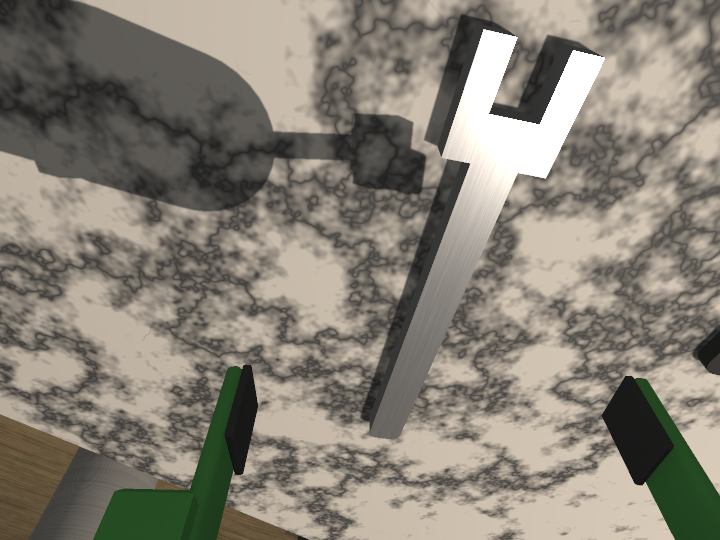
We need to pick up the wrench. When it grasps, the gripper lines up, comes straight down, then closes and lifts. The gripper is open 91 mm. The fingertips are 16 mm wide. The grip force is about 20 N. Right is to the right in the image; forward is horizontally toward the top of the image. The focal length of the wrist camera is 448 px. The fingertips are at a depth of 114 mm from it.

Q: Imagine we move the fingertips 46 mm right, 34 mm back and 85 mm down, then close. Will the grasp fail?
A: No.

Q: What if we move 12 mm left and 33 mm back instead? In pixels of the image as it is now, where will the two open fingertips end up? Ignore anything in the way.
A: (229, 455) and (533, 463)
